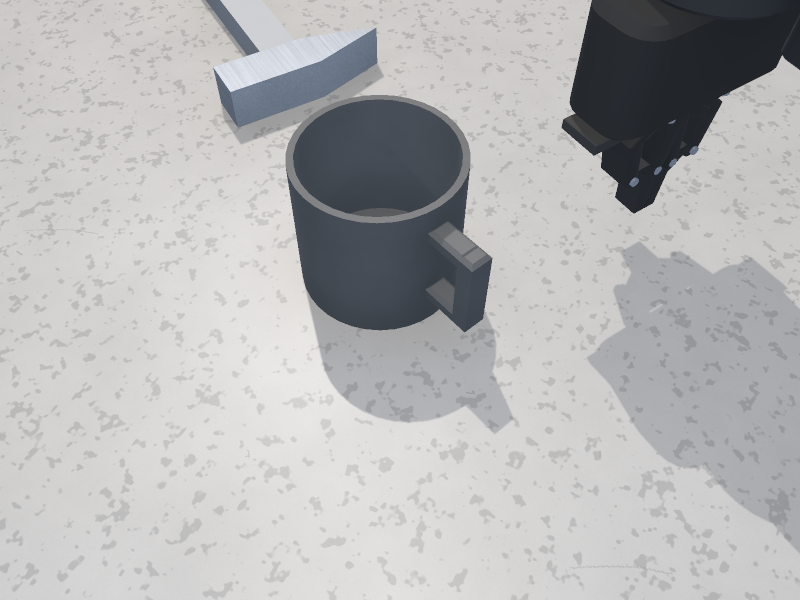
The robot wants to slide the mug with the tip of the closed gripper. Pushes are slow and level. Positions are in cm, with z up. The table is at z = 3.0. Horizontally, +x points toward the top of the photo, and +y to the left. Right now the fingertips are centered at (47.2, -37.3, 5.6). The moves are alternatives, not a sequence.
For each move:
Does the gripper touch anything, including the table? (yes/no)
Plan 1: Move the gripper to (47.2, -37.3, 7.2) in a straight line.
no
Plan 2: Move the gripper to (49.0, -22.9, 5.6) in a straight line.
yes
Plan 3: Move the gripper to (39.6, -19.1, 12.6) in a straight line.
yes
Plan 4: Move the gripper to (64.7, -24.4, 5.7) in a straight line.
no
